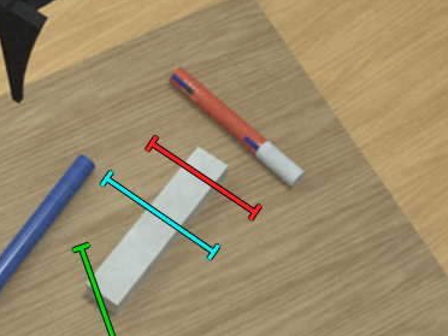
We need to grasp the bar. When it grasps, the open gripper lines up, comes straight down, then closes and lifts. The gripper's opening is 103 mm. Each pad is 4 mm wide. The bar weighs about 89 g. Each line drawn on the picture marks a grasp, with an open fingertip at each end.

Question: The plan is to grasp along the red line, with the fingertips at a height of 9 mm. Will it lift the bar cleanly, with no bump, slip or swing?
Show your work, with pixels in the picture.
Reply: Open fingertips: [151, 143] and [255, 212]
Way in: clear.
The fingers overlap it by 13 mm from their tips.
Width at the pads: 28 mm
Once gripped, the pads press on it head-on.
Weight: about 89 g
Center of mass: [158, 229], 60 mm horizontally from the middle of where it's gripped
The pads can hold that.
Answer: Yes.
